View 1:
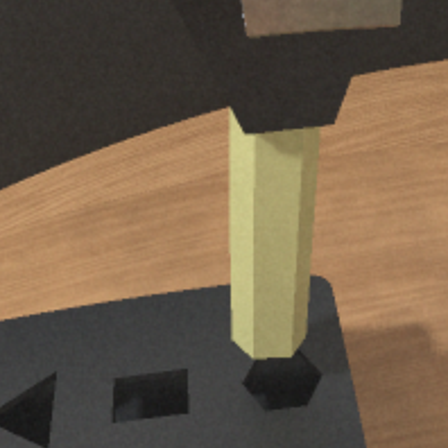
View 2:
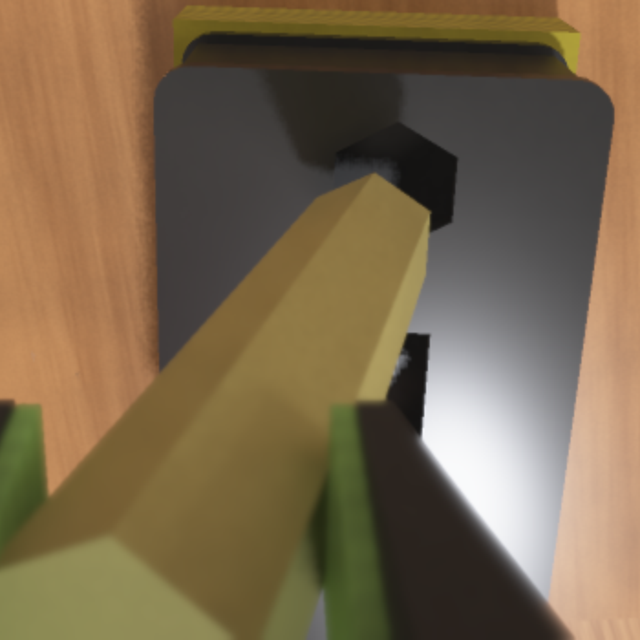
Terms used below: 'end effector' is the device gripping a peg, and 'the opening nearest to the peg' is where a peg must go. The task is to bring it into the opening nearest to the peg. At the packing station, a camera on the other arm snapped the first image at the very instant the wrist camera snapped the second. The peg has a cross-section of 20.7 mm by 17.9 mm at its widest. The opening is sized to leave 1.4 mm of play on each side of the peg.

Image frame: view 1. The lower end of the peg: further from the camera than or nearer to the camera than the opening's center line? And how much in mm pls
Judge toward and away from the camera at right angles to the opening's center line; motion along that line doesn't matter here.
Further, 4.5 mm

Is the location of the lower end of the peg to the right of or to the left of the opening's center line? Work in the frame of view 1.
Left

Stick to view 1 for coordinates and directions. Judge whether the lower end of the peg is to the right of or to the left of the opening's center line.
Left

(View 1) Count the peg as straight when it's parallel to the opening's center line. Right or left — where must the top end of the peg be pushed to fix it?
It must be pushed to the left.

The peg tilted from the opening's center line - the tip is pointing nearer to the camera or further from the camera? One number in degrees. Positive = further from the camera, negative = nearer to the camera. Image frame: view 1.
-14

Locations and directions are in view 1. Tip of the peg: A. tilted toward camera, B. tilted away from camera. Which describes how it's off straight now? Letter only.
A
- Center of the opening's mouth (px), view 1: [282, 378]
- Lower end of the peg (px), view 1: [269, 337]
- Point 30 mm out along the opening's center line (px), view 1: [277, 310]
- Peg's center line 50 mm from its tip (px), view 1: [273, 168]
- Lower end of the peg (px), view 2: [370, 236]
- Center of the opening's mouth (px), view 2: [394, 187]
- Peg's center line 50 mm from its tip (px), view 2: [277, 397]
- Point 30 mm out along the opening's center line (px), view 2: [410, 271]
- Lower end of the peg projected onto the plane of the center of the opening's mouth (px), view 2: [366, 200]
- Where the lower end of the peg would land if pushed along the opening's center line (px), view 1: [272, 367]

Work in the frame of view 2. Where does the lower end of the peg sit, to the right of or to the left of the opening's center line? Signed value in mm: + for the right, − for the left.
-5.0
